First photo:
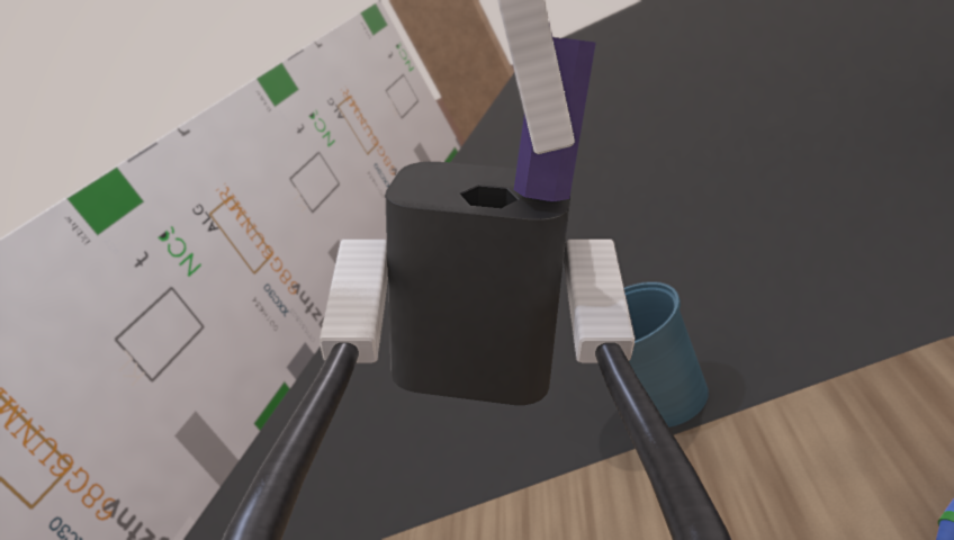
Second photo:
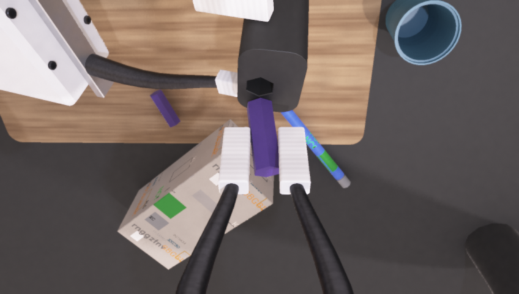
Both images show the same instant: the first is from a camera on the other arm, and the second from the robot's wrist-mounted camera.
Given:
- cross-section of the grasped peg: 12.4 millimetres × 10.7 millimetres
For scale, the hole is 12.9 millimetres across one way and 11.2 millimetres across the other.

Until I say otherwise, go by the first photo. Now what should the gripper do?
Swing the grasped peg's tail end 4° left and 11° toward the camera, pivoting on its tip. Roll it 3° counterclockwise, as seen from its tail end. Shift the grasped peg 11 mm left. Then slide it straight in.
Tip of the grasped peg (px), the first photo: (541, 194)
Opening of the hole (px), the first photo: (489, 196)
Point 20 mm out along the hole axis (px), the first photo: (493, 107)
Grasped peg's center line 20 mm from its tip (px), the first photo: (555, 101)
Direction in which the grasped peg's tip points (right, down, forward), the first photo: [-0.12, 0.94, 0.32]
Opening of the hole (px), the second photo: (259, 87)
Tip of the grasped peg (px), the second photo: (259, 105)
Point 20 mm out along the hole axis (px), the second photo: (255, 126)
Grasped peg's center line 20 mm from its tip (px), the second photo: (264, 144)
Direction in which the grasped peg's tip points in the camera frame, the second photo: [-0.11, -0.90, 0.42]
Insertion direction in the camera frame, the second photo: [0.08, -0.87, 0.48]
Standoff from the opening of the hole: 1 mm
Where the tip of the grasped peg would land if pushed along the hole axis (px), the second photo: (259, 102)
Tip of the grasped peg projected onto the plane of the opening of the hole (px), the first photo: (540, 200)
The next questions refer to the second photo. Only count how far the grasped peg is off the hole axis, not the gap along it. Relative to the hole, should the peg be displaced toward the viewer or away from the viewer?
Toward the viewer
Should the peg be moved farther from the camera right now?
No
